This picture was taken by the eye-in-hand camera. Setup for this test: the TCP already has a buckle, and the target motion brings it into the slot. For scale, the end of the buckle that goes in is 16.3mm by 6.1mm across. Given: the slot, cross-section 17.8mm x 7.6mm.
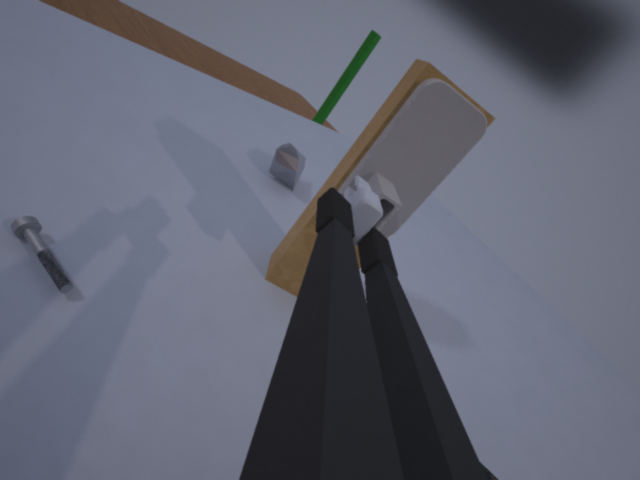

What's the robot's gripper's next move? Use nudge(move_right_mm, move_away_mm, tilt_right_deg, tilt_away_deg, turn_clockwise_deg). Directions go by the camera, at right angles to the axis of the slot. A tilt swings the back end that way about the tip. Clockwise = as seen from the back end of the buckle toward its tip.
nudge(8.7, 18.2, 0, 1, -1)

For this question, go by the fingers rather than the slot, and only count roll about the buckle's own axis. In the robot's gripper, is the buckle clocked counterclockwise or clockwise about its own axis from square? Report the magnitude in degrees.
9° counterclockwise

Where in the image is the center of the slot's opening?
(377, 216)

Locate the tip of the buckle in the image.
(351, 192)

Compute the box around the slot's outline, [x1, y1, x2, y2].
[358, 197, 396, 234]

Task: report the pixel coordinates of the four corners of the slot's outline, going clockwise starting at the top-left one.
(382, 197), (396, 206), (371, 234), (358, 226)

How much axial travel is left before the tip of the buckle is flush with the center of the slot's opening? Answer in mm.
10.1 mm

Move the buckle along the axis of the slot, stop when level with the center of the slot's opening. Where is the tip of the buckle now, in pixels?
(350, 184)

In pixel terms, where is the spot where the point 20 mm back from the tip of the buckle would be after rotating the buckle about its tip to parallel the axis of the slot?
(354, 213)

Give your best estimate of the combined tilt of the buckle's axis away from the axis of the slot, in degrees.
1
